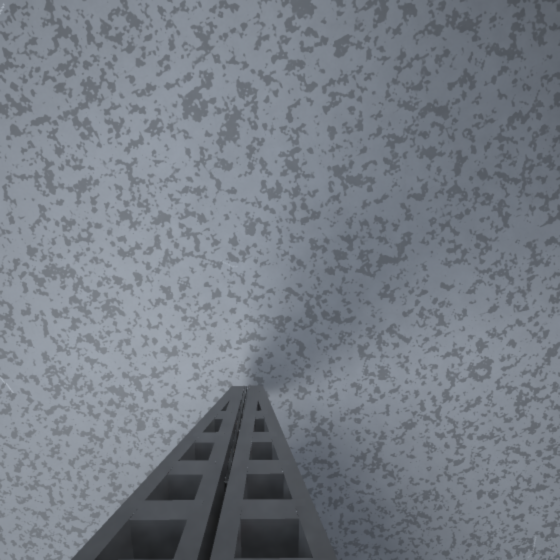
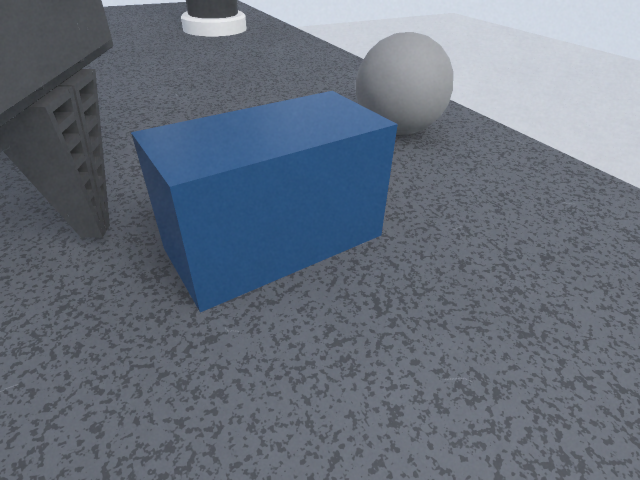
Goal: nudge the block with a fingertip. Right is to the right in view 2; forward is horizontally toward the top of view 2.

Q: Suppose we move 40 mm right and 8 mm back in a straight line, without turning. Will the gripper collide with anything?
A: Yes
